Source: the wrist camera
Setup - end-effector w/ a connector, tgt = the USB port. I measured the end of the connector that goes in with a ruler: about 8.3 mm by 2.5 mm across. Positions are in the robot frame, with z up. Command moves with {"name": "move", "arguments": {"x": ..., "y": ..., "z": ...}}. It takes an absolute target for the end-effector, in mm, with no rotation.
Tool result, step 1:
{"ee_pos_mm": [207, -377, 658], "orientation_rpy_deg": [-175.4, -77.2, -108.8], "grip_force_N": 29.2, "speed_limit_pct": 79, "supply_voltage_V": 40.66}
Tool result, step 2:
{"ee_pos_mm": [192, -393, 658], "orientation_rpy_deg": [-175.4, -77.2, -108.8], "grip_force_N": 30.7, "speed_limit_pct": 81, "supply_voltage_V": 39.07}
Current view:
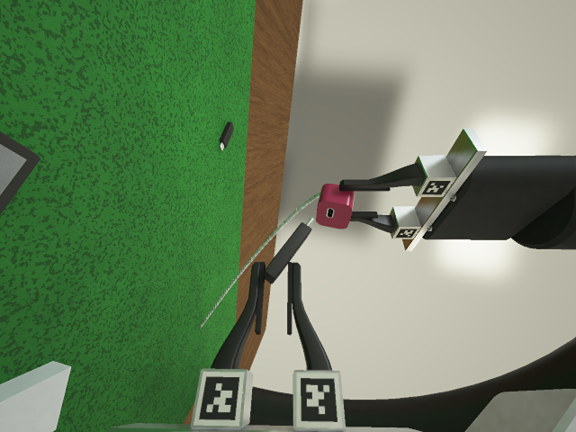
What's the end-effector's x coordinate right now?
192
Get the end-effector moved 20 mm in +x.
{"name": "move", "arguments": {"x": 212, "y": -393, "z": 658}}
